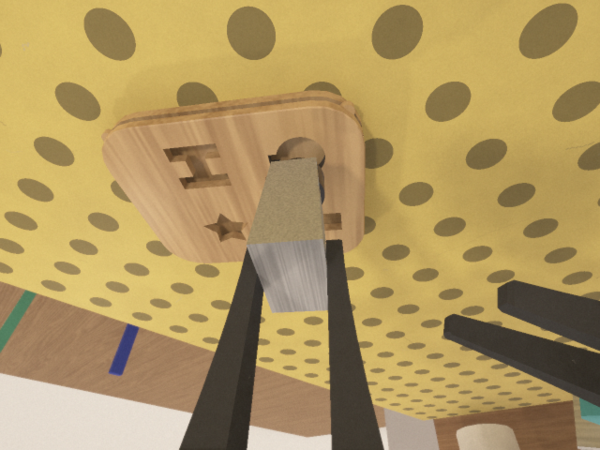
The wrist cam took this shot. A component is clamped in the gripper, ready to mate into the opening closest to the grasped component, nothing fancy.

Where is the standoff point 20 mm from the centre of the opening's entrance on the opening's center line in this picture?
(298, 197)

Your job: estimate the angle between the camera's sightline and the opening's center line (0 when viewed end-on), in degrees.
38°

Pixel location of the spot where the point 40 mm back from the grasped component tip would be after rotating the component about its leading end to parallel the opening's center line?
(294, 280)

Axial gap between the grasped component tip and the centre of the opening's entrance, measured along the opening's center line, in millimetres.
10.9 mm

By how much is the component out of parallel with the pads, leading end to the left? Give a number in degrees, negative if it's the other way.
0

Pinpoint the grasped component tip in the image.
(299, 177)

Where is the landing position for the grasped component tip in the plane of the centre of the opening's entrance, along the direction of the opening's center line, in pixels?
(300, 157)

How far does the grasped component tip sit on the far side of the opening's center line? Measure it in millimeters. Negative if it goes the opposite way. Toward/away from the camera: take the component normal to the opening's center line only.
-0.3

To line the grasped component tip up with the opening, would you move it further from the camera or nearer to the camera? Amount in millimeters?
further, 0.3 mm

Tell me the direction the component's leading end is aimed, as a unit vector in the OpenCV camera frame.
[0.03, -0.71, 0.70]

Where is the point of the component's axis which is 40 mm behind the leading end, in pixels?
(294, 273)

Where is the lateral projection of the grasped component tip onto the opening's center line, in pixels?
(299, 178)

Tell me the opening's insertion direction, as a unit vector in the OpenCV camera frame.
[0.03, -0.76, 0.64]

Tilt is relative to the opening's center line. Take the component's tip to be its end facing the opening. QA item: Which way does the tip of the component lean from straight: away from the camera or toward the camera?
The tip leans 4° away from the camera.

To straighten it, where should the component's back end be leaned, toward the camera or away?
It should be leaned away from the camera.
